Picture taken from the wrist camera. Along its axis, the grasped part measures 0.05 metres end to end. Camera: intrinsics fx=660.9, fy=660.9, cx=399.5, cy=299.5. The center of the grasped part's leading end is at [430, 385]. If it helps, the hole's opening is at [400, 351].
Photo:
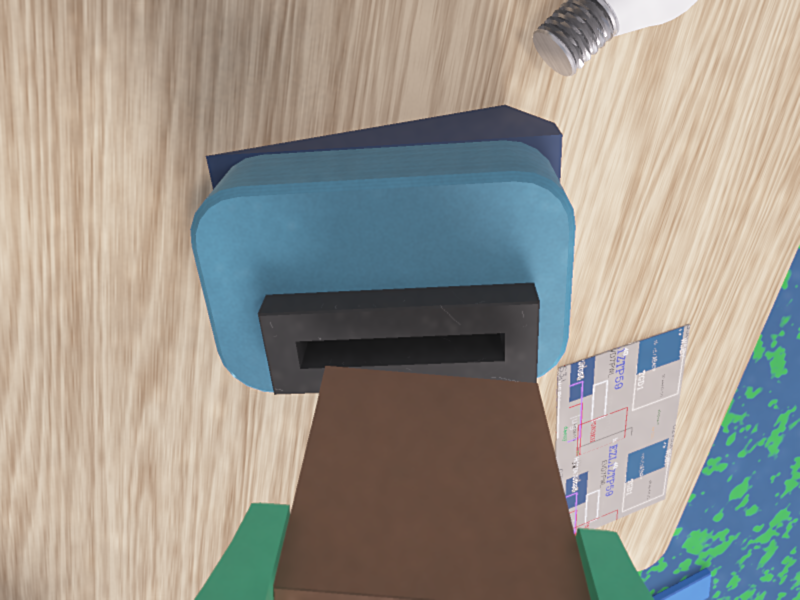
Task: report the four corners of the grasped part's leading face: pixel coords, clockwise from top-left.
[325, 365], [537, 382], [532, 406], [325, 389]
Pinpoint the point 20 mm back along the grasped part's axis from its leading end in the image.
[430, 456]
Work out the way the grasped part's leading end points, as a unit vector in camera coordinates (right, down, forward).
[0.04, -0.48, 0.87]
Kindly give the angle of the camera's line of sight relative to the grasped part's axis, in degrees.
36
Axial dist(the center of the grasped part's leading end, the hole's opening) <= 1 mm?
No
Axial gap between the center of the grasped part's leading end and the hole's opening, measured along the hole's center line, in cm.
0.74 cm
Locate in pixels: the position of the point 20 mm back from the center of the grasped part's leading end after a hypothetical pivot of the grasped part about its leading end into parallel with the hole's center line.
[430, 456]
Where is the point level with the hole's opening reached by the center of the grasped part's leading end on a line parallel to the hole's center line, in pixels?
[430, 364]
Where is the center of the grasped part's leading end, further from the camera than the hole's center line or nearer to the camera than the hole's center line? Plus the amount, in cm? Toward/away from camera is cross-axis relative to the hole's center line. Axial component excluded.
0.30 cm further
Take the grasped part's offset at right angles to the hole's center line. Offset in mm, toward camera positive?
-3.0 mm
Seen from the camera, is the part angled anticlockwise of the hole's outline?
No
